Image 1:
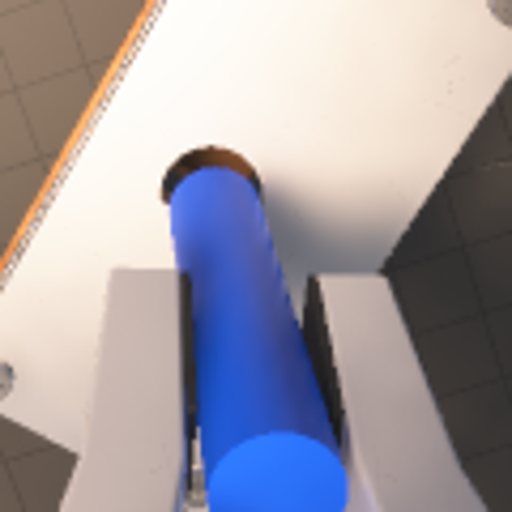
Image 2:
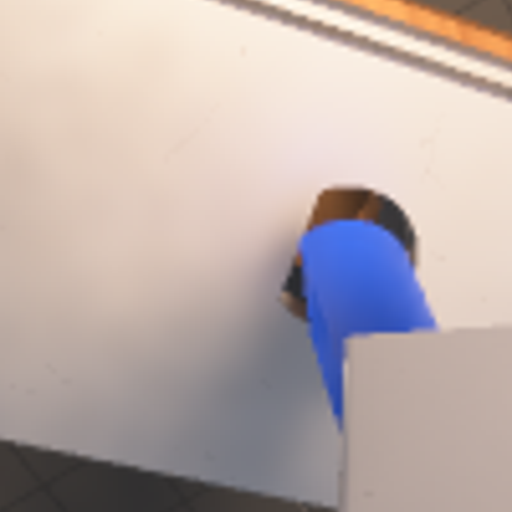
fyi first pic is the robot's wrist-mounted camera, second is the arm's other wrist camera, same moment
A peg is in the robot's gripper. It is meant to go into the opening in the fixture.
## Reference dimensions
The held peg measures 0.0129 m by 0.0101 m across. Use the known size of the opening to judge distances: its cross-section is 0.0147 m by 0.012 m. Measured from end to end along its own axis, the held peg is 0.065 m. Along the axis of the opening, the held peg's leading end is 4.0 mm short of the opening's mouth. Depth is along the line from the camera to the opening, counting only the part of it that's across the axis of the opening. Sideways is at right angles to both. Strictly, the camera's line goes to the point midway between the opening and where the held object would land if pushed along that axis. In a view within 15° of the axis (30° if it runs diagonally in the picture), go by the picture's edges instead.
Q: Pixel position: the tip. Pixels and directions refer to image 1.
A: [214, 210]

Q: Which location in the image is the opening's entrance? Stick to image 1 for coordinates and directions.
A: [211, 194]

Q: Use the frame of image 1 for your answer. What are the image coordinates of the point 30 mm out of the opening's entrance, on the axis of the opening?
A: [210, 278]

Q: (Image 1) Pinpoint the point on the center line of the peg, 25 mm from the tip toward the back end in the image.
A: [232, 291]

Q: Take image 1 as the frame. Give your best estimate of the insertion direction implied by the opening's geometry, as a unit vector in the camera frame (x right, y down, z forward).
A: [0.06, -0.27, 0.96]

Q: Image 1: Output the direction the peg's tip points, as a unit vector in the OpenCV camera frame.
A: [-0.03, -0.31, 0.95]

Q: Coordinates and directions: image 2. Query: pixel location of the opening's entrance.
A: [343, 259]

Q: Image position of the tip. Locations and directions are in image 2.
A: [343, 282]

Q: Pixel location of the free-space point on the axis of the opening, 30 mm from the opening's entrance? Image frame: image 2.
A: [422, 408]

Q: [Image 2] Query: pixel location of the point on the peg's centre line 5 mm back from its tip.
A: [353, 309]

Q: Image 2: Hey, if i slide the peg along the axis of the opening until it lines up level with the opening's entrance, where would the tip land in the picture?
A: [335, 265]

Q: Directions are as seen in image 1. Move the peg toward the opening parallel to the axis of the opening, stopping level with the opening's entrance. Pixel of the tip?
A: [214, 200]

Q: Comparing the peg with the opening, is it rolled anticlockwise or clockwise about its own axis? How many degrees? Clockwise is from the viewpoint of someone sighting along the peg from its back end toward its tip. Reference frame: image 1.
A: 27 degrees anticlockwise

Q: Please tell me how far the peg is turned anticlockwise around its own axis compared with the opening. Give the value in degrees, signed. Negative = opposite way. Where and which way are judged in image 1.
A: 27

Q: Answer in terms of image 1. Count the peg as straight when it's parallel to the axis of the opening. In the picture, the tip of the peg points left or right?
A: left

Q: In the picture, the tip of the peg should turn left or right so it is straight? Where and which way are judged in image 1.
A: right

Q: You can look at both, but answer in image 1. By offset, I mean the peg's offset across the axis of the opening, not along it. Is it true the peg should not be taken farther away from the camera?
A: Yes

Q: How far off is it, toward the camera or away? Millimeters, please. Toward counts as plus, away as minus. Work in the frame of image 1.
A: -0.9 mm

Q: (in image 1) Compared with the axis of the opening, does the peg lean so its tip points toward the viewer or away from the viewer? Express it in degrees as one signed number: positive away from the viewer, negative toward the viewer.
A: -3

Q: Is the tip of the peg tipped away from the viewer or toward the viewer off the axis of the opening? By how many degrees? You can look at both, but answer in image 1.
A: 3 degrees toward
